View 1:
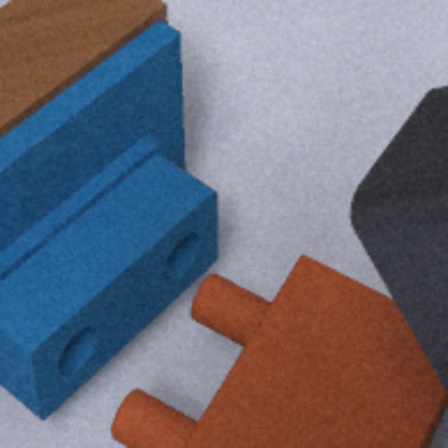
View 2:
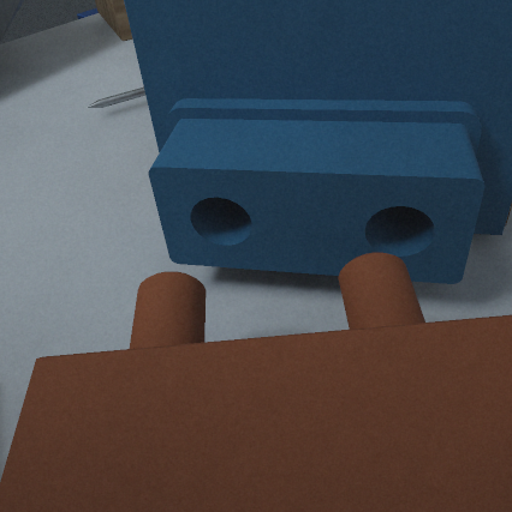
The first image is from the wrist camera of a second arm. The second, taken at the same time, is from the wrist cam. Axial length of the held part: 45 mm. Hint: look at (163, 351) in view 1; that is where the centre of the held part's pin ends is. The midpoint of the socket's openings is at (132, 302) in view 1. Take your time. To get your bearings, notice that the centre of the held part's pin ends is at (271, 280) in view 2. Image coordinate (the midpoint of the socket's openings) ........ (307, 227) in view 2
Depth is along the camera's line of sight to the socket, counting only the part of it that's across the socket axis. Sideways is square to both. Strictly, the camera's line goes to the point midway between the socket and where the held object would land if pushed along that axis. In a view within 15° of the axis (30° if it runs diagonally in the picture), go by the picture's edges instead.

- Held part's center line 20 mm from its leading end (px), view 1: (267, 408)
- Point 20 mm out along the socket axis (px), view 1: (217, 367)
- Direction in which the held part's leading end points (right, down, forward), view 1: [-0.87, -0.36, 0.34]
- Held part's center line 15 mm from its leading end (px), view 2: (282, 390)
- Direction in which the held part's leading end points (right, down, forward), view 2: [-0.05, -0.68, 0.73]
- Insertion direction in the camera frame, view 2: [0.17, -0.60, 0.78]
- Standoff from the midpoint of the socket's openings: 11.0 mm
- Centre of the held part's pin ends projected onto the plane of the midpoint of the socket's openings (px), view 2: (282, 225)
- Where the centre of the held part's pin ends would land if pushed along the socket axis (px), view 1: (117, 315)
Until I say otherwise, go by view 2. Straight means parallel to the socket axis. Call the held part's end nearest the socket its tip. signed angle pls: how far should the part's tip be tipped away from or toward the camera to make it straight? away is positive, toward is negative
+4°
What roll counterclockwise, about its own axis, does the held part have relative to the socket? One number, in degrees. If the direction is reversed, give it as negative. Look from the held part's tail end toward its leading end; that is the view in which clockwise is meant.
0
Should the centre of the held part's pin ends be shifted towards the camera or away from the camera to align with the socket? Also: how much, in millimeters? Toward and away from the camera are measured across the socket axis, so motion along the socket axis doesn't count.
0.5 mm towards
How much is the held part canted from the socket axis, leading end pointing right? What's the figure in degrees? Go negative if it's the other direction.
-13
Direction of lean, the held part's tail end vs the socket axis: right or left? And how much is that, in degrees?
13° right
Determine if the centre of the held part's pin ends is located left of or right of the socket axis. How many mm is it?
3.6 mm left
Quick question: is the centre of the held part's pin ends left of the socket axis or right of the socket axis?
Left
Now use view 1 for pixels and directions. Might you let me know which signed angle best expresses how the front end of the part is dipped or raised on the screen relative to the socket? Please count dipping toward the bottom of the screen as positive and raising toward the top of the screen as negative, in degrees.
+8°
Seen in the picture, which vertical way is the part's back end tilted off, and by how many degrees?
Up, 8°
